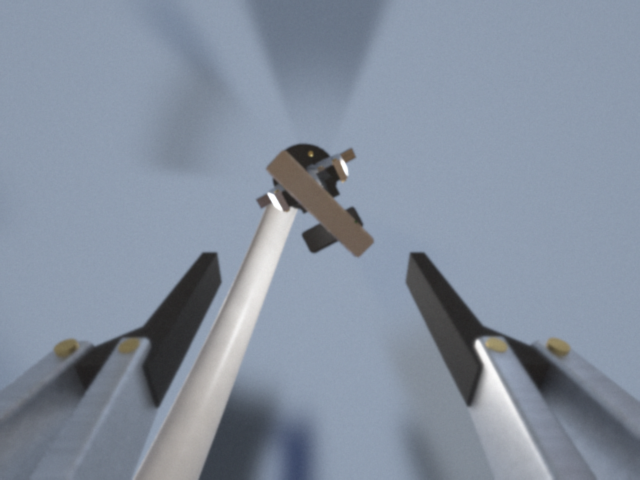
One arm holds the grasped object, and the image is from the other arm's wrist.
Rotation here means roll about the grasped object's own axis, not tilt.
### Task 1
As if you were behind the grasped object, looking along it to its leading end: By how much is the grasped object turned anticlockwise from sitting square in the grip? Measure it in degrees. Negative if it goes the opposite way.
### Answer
-18
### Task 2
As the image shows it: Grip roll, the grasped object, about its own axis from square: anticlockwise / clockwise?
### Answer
anticlockwise
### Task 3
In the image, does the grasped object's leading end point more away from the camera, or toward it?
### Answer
toward
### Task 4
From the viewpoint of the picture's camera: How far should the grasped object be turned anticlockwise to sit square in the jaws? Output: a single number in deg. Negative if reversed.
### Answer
-18
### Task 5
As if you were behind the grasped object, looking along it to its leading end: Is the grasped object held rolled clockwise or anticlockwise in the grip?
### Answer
clockwise
